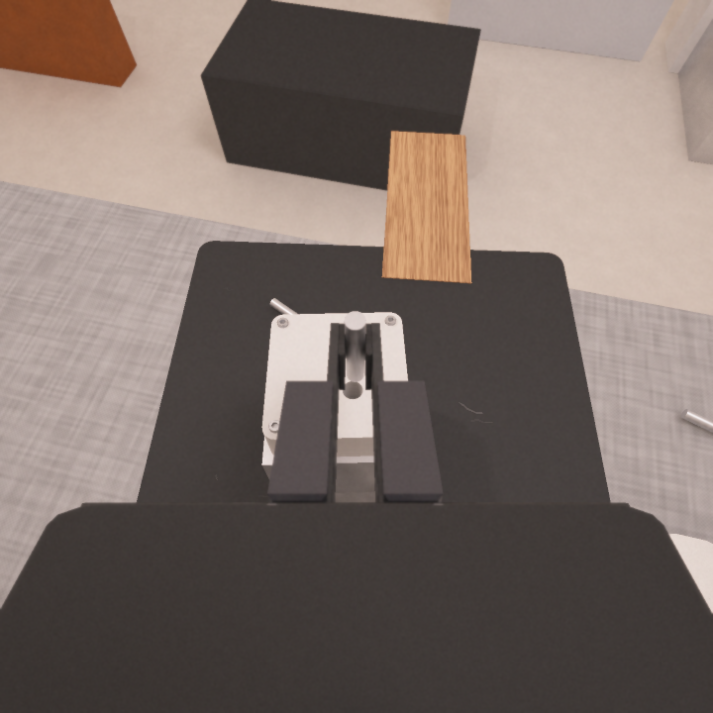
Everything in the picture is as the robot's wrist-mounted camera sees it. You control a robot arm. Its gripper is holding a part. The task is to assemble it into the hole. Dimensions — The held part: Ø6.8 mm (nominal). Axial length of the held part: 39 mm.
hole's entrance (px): [352, 390]
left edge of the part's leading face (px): [346, 374]
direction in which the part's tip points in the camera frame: [0.00, 0.46, 0.89]

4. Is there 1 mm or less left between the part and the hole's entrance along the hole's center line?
no
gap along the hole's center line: 22 mm
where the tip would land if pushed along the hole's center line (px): [355, 400]

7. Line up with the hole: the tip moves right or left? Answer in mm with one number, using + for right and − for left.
-1

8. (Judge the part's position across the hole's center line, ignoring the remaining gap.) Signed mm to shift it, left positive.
1 mm

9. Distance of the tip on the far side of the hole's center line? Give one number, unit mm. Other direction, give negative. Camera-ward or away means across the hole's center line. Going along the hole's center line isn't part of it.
-5

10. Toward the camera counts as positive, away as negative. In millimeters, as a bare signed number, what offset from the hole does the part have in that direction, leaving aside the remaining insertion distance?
5

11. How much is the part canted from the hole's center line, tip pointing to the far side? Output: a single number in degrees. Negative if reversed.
+5

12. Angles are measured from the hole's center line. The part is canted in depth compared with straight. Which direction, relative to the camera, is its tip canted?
Away from the camera
